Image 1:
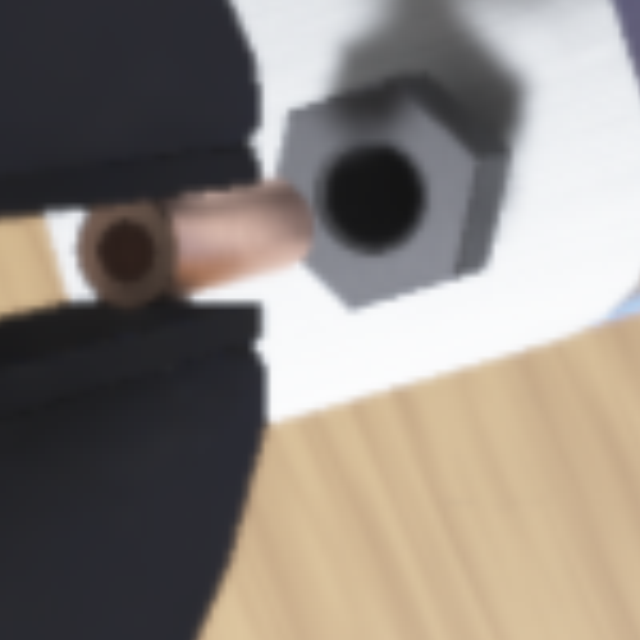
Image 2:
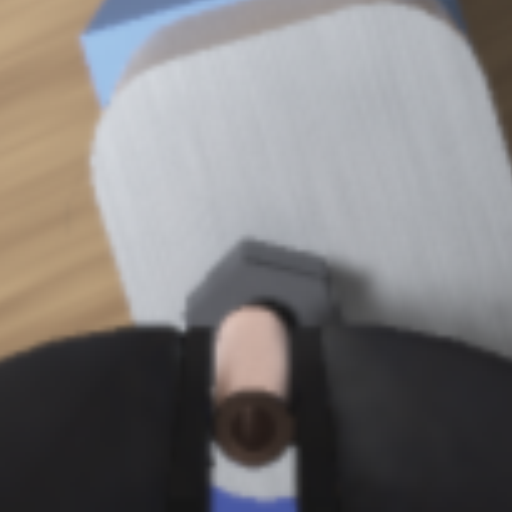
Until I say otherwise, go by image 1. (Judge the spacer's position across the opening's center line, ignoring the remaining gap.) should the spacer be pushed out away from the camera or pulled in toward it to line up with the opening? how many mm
pulled in toward the camera, 3.2 mm

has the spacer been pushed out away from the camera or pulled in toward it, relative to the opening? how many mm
pushed out away from the camera, 3.2 mm
